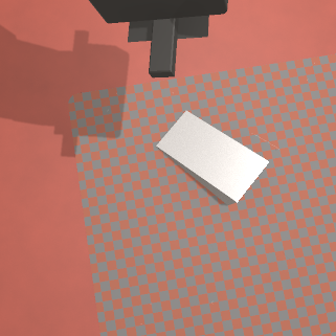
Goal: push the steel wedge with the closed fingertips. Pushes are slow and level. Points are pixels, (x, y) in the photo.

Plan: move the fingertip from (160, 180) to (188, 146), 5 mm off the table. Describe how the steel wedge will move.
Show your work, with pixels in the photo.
In the photo, it goes mostly up.
The center of mass is at (219, 163).
The push's line passes left of the center of mass.
Pushing up, left of the center of mass, turns it clockwise.
Answer: It slides, and turns clockwise by about 25° (seen from above).
